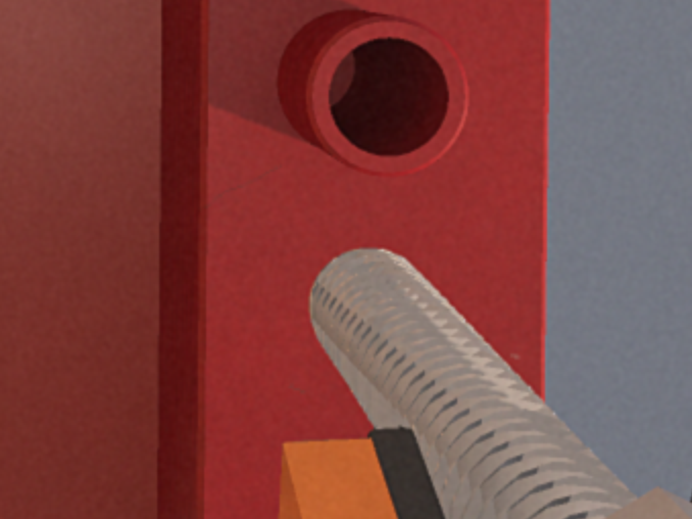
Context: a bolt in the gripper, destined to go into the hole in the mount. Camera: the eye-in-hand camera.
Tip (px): [366, 303]
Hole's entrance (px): [388, 97]
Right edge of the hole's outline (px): [448, 97]
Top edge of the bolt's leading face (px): [367, 247]
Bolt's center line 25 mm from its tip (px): [497, 469]
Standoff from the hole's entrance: 12.7 mm
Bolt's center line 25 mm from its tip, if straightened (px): [495, 432]
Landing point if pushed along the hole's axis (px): [324, 261]
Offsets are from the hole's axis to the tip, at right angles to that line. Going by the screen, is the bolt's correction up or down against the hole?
The correction is up on the screen.
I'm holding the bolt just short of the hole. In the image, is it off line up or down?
down
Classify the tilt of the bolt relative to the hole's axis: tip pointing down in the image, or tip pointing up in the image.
Up
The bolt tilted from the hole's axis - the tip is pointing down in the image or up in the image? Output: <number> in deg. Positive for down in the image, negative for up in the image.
-4
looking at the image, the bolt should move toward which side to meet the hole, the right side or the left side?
the right side
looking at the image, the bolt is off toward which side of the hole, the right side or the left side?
the left side
